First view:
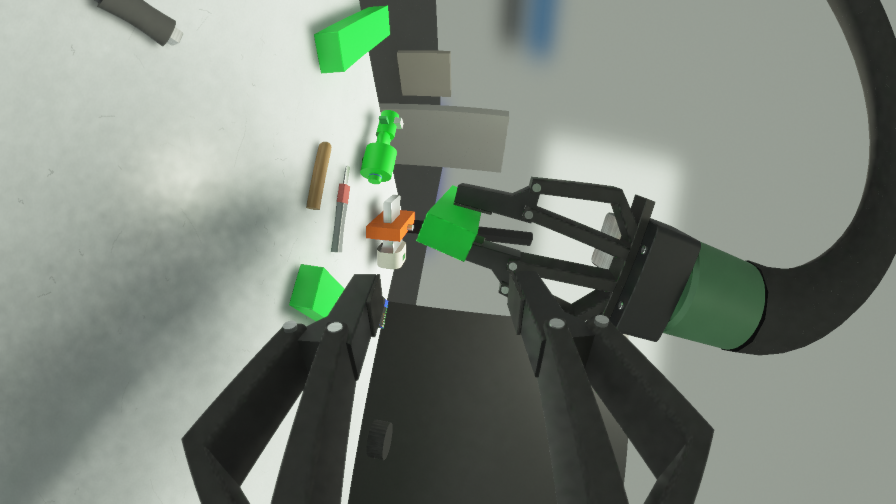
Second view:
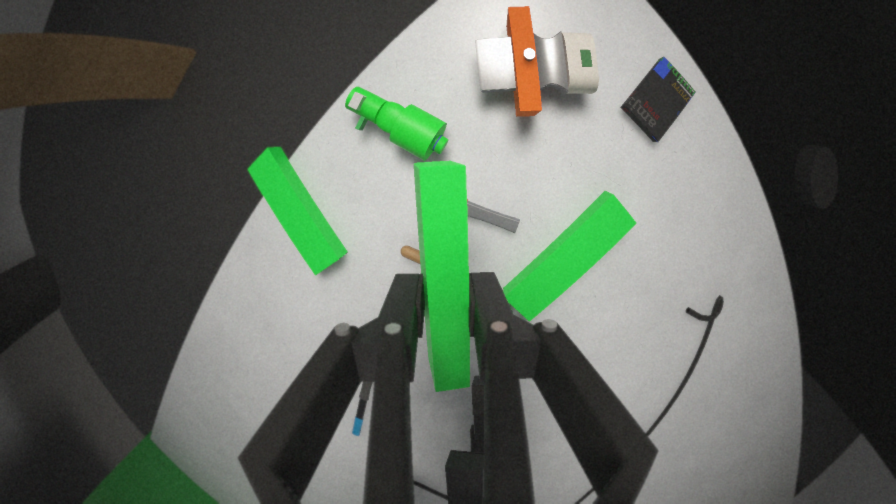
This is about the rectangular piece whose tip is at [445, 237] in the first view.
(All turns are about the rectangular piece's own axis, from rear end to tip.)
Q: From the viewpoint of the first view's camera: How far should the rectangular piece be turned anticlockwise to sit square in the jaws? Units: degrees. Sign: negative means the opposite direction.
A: 9
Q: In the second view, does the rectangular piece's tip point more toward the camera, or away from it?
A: away
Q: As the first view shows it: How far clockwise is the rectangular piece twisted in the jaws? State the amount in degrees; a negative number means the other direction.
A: 9
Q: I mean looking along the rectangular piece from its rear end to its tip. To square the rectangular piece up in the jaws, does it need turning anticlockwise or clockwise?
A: clockwise
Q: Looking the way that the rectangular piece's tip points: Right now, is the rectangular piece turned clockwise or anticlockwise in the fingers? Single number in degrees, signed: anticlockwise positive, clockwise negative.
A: 9
